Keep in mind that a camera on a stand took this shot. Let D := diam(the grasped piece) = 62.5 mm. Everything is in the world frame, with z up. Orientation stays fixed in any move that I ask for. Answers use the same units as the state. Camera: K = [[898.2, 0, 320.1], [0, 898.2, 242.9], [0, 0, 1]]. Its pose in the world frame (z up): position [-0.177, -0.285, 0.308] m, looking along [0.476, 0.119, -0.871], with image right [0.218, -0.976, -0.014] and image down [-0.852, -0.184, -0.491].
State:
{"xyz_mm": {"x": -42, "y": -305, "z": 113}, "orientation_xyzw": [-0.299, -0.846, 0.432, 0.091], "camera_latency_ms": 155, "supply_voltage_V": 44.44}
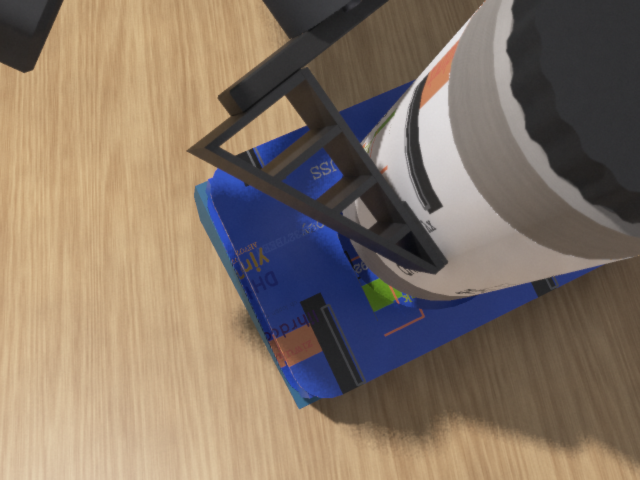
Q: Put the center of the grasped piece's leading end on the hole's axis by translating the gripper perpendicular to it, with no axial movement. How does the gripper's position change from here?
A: {"x": 2, "y": -4, "z": 0}
